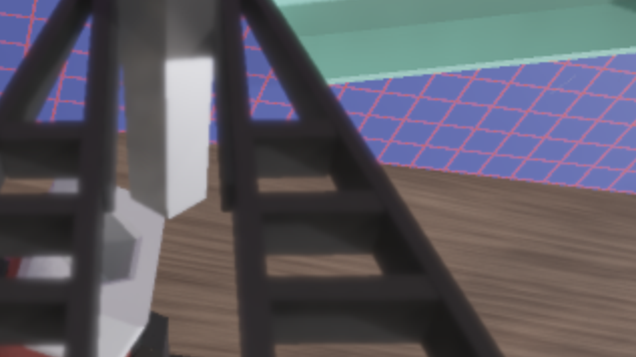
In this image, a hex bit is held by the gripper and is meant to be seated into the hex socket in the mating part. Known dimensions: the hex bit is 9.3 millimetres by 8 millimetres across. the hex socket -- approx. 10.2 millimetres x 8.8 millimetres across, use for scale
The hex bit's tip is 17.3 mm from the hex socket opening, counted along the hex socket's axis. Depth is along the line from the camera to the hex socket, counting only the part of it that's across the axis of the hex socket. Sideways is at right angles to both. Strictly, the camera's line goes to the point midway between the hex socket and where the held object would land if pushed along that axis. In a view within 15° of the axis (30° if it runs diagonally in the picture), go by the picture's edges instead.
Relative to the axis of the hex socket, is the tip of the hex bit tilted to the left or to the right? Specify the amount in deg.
16° right

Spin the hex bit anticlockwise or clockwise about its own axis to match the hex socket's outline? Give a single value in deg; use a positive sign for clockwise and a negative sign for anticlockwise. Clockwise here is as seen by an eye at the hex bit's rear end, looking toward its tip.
+10

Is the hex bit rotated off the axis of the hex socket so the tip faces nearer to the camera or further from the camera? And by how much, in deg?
14° further

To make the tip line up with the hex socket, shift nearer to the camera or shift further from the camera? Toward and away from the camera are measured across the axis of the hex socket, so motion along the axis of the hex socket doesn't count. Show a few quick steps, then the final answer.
Tip at [167, 180], hex socket at [100, 242]
Gap along the axis ≈ 17.3 mm
Pushed straight in, it lands at [118, 263]
Its miss has a component of 6.4 px nearer to the camera
Scale that way ≈ 7.54 px/mm
Offset = 6.4 / 7.54 = 0.8 mm
So: Further
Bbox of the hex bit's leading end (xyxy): [135, 149, 200, 213]
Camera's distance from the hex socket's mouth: 11.5 cm
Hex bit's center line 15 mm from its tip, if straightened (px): [219, 94]
